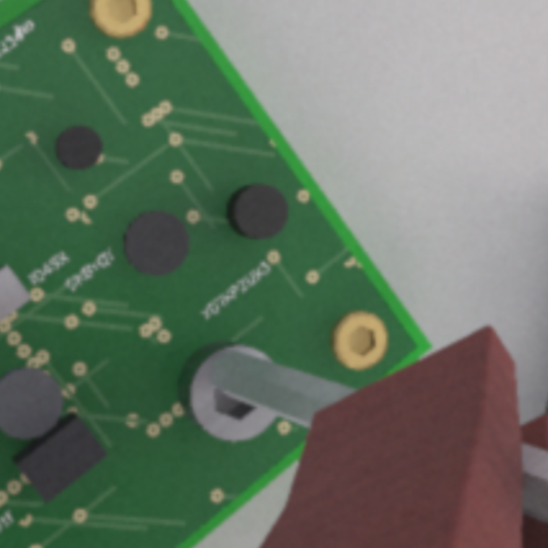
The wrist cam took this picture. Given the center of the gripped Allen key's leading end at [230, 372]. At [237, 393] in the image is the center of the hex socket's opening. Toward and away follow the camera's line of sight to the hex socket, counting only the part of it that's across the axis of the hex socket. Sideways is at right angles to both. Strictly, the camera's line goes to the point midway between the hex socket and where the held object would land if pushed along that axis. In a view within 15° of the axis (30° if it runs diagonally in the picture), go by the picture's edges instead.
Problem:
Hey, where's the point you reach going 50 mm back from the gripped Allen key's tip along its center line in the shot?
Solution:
[446, 450]

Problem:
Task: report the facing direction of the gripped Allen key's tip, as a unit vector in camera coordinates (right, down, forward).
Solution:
[-0.46, 0.01, 0.89]

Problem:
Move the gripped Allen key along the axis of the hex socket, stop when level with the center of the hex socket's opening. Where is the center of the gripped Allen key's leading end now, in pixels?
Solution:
[229, 372]

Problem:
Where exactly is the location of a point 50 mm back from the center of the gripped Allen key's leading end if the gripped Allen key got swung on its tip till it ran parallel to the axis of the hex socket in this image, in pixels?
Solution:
[382, 437]

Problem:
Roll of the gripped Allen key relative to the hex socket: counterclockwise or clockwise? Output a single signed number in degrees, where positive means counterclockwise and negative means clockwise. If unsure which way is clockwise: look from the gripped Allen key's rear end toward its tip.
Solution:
-8

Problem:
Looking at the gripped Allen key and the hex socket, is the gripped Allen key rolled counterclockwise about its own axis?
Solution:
No

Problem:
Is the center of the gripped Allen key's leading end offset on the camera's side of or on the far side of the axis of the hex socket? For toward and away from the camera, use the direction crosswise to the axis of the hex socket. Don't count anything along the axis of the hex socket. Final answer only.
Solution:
Camera's side

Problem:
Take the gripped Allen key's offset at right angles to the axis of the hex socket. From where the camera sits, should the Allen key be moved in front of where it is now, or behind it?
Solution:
behind

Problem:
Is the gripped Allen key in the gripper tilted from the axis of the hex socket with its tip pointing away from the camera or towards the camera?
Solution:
Towards

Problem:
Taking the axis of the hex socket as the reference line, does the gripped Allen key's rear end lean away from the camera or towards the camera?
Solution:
Away
